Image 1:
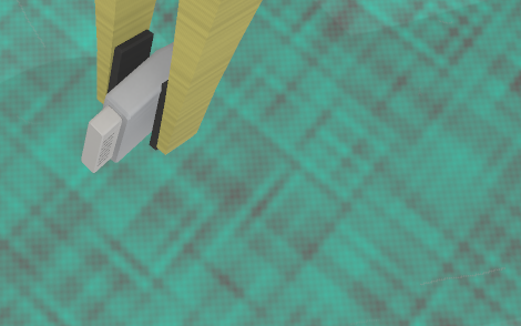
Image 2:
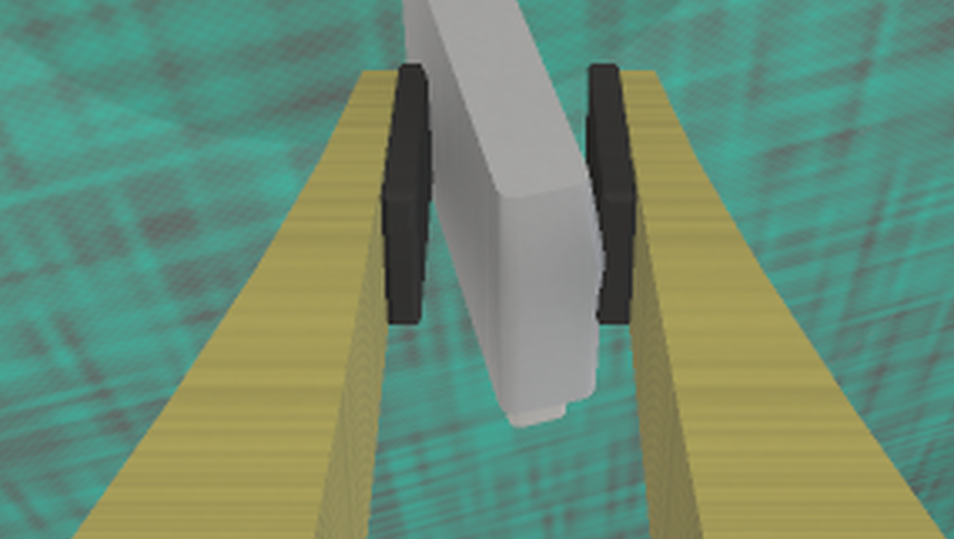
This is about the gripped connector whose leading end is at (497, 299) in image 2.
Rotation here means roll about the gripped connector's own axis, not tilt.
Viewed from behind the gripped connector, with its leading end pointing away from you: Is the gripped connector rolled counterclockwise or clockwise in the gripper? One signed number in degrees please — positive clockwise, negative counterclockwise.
-16
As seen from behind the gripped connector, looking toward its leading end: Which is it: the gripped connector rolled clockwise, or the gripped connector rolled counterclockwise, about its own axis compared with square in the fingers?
counterclockwise
